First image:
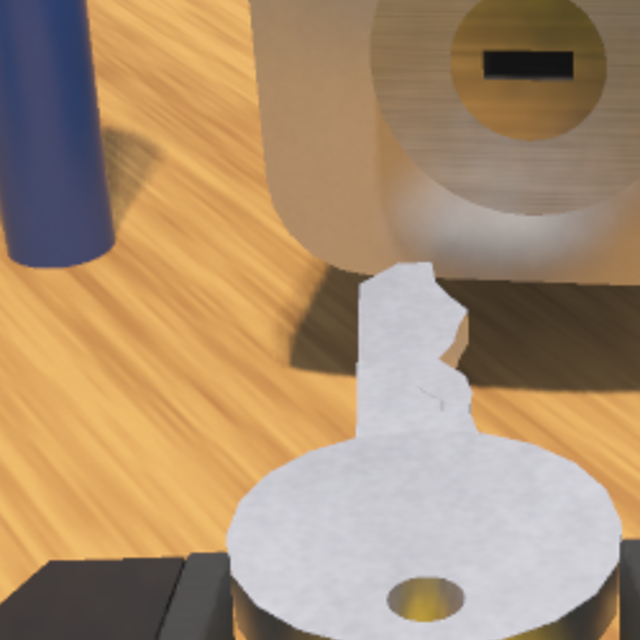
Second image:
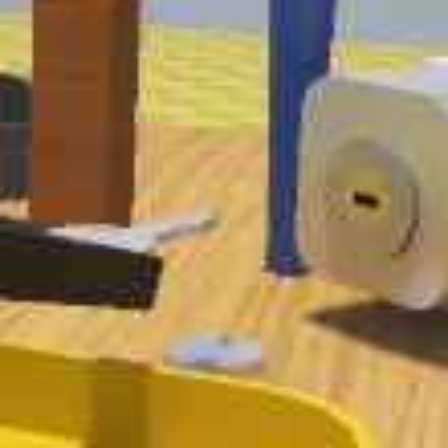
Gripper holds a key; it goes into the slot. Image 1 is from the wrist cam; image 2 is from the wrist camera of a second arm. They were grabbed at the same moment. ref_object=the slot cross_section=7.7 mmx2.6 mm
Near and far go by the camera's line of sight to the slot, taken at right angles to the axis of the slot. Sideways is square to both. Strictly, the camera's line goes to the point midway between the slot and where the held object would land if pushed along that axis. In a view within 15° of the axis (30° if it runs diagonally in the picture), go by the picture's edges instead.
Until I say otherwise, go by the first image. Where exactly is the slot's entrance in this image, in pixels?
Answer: (527, 65)
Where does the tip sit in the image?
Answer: (415, 278)
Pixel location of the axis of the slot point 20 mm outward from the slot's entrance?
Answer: (491, 156)
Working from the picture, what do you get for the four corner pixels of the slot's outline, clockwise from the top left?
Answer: (482, 49), (573, 51), (573, 80), (483, 79)
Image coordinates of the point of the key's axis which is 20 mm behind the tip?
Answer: (420, 426)
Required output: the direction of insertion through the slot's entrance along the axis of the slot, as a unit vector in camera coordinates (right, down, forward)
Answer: [0.19, -0.55, 0.82]
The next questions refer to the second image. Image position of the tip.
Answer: (213, 220)
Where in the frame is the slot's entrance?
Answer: (366, 200)
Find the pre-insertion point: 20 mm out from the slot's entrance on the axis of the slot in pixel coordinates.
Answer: (298, 210)
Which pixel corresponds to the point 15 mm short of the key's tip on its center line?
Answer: (164, 232)
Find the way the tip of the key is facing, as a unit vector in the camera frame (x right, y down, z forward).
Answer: [0.57, -0.10, 0.81]
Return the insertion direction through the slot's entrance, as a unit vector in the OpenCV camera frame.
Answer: [0.73, -0.07, 0.68]
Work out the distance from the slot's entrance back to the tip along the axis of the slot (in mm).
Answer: 41.5
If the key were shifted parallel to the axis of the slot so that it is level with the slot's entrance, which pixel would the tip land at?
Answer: (360, 198)
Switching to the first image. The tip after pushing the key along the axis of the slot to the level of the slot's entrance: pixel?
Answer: (506, 65)
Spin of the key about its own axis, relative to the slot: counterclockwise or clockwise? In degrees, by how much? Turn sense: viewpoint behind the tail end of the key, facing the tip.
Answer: 1° clockwise
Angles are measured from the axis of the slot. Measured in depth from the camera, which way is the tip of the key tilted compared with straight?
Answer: Away from the camera
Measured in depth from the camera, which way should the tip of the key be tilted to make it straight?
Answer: Toward the camera
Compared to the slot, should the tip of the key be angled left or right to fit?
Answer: Right.
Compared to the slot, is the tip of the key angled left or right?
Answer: Left.
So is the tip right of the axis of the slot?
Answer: No
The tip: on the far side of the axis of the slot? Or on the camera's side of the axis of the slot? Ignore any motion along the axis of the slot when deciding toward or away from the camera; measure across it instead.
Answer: Far side
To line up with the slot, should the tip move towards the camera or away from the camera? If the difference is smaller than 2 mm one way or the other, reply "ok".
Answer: ok
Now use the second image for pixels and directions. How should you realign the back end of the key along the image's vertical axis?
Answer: Tilt it up
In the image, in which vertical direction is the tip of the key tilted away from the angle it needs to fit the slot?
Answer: Up
